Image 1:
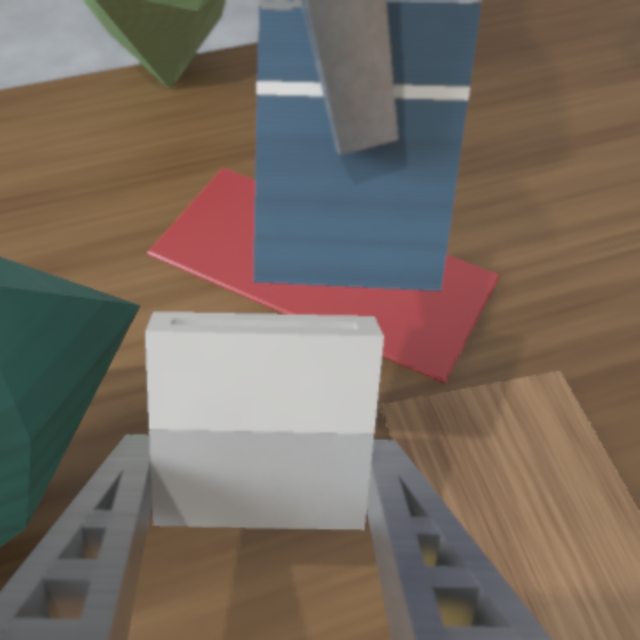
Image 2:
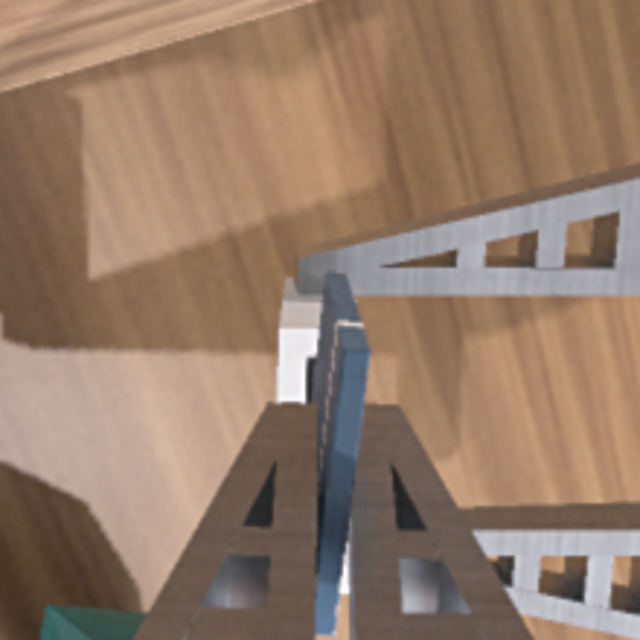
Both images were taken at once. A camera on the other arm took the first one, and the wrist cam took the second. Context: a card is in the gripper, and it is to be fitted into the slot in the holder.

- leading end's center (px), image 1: [346, 285]
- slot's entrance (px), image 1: [264, 323]
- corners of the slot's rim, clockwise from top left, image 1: [172, 318], [355, 322], [357, 328], [170, 324]
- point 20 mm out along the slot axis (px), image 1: [268, 164]
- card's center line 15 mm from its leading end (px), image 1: [355, 163]
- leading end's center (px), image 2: [322, 387]
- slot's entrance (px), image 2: [316, 465]
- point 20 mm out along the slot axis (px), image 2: [316, 535]
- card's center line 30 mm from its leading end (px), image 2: [337, 489]
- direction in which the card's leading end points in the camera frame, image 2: [0.00, -0.30, 0.95]
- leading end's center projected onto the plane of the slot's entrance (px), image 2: [322, 373]
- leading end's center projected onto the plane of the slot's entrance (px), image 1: [342, 326]

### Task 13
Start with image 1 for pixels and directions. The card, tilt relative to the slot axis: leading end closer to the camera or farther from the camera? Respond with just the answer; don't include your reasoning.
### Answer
farther

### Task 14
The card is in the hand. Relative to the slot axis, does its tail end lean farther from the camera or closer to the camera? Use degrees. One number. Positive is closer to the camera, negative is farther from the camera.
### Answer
2

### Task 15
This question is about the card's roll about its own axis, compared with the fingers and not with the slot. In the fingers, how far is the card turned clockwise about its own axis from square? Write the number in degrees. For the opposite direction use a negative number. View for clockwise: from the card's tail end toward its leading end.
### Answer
5

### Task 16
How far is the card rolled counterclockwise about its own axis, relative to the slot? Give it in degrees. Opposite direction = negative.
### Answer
-5

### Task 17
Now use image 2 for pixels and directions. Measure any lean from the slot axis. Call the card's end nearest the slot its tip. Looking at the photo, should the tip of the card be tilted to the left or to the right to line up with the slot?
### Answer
To the right.

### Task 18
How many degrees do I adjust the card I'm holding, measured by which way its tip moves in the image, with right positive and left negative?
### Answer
2°
